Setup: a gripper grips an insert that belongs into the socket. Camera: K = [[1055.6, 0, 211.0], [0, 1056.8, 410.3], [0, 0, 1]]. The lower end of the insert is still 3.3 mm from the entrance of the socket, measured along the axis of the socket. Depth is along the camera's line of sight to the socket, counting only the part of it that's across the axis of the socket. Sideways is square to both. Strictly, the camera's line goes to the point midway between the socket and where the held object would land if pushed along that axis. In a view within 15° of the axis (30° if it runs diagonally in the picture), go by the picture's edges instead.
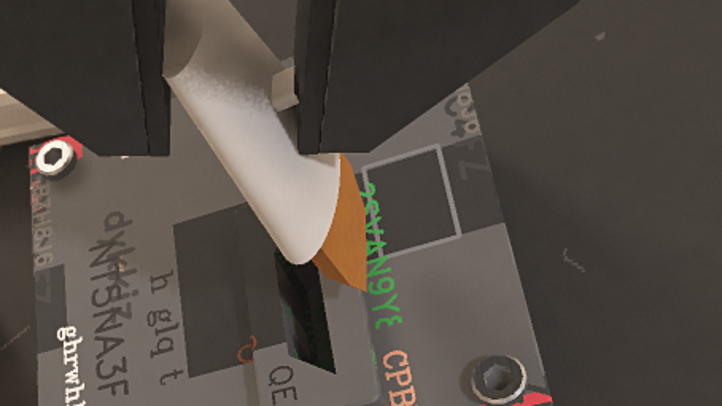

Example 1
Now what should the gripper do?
Swing the insert's upper end 8 degrees to the right and 14 degrees nearer to the camera, pivoting on its bottom. Twist it 6 degrees anticlockwise, as seen from its upper end. Move the insert 9.3 mm to the left. Then push it straight in.
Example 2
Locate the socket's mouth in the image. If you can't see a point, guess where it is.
(301, 297)
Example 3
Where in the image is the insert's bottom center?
(358, 253)
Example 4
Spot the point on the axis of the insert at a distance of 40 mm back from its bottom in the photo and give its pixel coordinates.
(190, 30)
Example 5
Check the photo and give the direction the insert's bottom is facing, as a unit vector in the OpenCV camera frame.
[0.54, 0.48, 0.69]
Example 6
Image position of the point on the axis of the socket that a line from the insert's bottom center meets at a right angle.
(294, 285)
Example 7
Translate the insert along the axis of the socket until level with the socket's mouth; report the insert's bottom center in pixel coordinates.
(363, 265)
